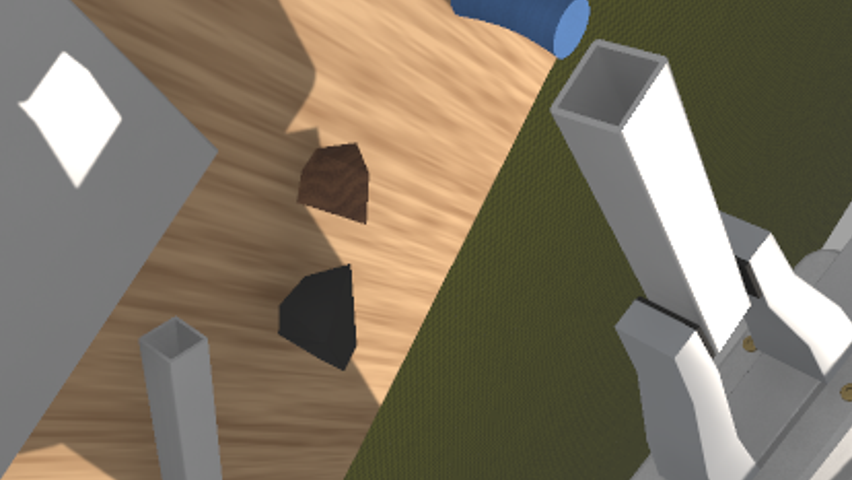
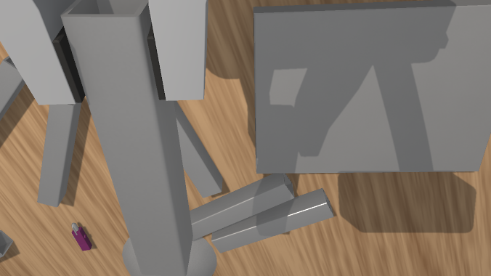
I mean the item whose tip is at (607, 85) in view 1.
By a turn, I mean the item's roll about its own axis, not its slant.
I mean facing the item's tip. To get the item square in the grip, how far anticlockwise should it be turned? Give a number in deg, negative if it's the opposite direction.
-5

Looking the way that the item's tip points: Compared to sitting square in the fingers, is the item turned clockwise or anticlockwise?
Clockwise

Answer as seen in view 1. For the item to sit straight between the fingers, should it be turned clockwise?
Yes
